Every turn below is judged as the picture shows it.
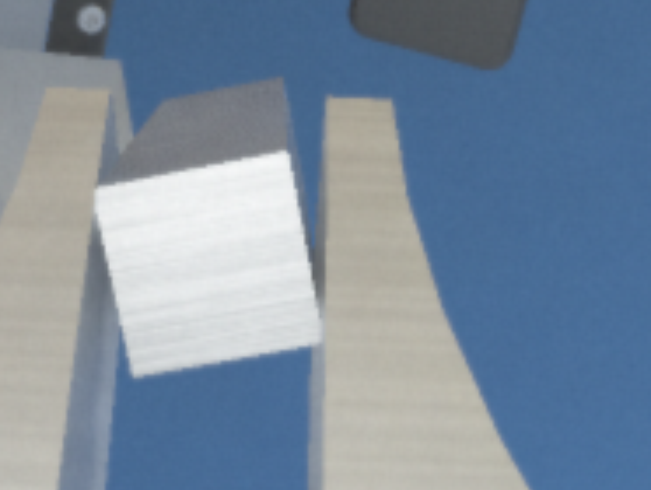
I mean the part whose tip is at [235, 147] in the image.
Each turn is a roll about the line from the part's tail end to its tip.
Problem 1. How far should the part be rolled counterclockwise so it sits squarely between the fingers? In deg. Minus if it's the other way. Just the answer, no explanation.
-13
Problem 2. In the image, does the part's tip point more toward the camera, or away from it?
Away
